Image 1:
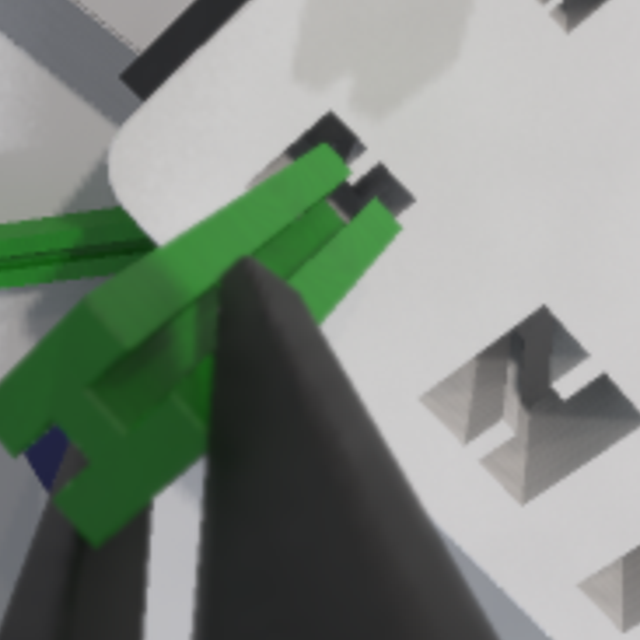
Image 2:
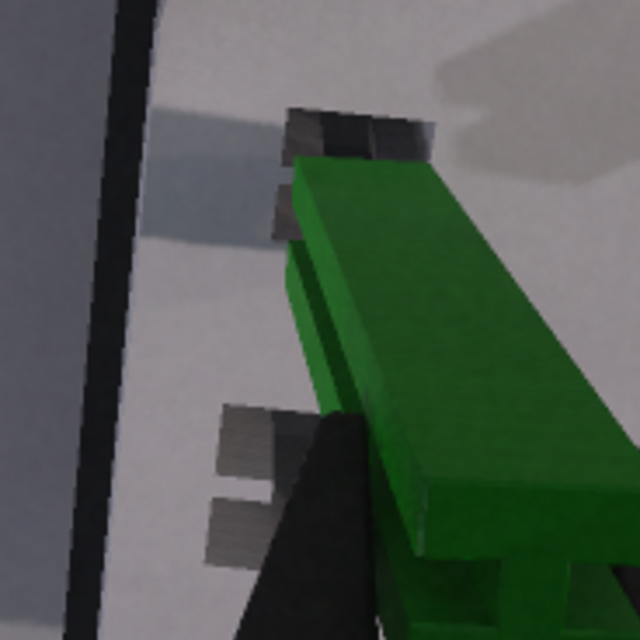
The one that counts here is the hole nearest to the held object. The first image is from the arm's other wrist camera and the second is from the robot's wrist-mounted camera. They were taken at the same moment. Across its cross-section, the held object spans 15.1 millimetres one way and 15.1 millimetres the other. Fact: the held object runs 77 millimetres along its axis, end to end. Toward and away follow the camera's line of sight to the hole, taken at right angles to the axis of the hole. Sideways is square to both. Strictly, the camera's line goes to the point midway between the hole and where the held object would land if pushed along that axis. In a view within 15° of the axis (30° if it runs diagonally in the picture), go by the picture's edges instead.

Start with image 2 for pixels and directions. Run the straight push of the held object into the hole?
Not yet. Swing the held object's rear end 6 degrees left and 8 degrees away from the camera, pivoting on its tip. Shift the held object 0.11 cm towards the camera. Then slide it straight in.
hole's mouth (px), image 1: (329, 193)
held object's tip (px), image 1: (324, 221)
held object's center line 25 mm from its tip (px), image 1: (272, 267)
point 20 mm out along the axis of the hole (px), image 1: (301, 248)
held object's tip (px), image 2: (356, 223)
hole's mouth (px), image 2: (352, 182)
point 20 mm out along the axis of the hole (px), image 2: (364, 262)
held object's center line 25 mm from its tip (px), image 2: (394, 302)
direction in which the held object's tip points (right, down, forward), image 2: [-0.04, -0.17, 0.99]
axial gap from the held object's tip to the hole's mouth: 0.85 cm
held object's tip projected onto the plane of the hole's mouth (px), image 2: (351, 191)
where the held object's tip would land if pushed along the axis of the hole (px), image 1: (335, 199)
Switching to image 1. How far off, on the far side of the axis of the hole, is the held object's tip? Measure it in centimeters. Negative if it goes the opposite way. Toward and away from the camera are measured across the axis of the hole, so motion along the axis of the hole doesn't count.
+0.04
